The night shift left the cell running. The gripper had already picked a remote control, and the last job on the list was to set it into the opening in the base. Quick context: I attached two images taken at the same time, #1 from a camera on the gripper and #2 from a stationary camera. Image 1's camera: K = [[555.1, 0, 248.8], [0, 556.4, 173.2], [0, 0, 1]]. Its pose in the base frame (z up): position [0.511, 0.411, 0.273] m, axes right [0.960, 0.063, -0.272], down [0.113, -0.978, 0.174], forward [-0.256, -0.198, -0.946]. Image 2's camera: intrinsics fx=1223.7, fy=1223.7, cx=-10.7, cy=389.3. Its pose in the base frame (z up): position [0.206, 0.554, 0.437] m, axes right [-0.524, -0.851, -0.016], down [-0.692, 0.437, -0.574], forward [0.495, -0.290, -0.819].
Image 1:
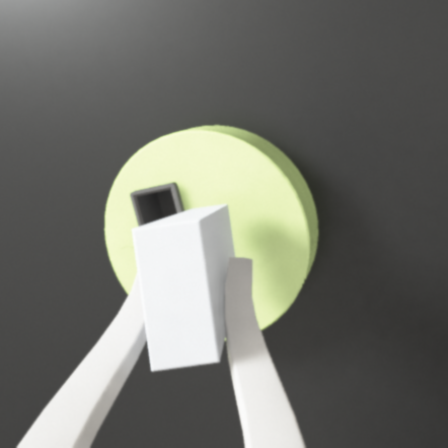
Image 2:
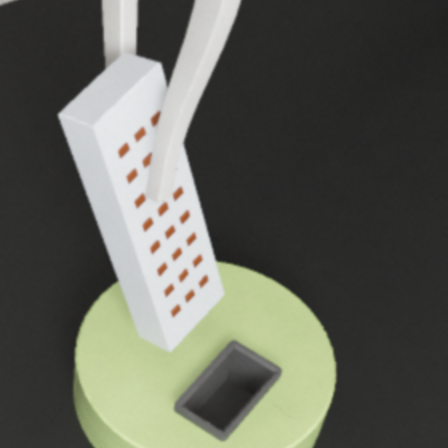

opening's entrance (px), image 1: (162, 229)
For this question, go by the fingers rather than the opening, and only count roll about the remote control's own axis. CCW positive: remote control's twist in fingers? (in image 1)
+9°
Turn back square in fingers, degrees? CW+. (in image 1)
+9°
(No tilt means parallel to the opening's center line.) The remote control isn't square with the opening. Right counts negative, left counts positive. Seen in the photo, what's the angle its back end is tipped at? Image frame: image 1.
-14°
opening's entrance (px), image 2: (229, 387)
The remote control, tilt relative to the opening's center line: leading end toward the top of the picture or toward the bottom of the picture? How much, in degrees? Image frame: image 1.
down, 12°
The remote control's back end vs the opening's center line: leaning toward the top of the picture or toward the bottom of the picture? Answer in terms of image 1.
up
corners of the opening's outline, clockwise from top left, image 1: (135, 197), (170, 189), (189, 263), (155, 268)
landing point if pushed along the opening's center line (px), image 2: (178, 335)
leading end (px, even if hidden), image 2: (182, 316)
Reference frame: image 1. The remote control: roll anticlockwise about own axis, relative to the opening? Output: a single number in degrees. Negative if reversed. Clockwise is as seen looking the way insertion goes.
-5
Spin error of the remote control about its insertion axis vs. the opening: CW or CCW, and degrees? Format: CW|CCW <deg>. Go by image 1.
CW 5
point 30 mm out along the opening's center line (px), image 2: (240, 342)
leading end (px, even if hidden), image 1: (215, 244)
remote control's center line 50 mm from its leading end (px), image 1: (204, 258)
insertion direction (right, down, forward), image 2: [0.02, 0.57, 0.82]
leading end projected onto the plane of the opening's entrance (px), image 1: (224, 236)
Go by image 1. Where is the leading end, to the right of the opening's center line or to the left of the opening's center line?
right
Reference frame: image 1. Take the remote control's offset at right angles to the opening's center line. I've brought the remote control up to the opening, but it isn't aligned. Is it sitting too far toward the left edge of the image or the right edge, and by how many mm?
The right edge, 32.2 mm
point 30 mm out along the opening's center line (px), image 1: (134, 248)
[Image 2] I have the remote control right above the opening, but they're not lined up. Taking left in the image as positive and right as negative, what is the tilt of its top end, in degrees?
19°
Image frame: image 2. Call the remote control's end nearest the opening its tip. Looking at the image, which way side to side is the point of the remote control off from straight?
Right
